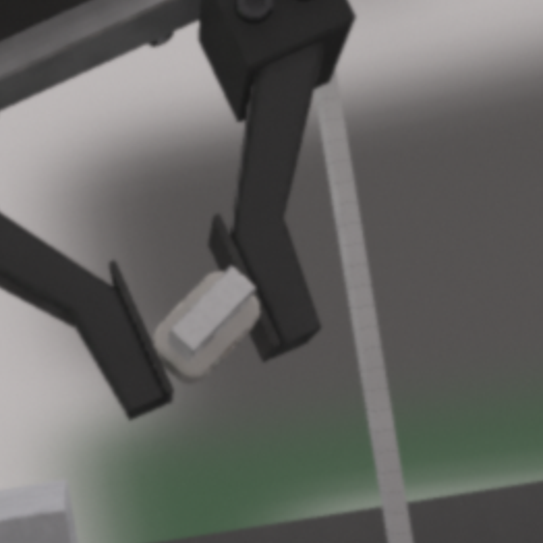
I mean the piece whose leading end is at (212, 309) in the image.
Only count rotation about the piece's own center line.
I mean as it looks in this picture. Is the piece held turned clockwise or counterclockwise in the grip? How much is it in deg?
Counterclockwise, 22 degrees
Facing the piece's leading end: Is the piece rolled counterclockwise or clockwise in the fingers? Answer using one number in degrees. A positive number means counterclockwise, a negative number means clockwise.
+22
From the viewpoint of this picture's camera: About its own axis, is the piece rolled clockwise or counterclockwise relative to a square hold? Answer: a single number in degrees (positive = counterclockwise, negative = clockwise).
+22
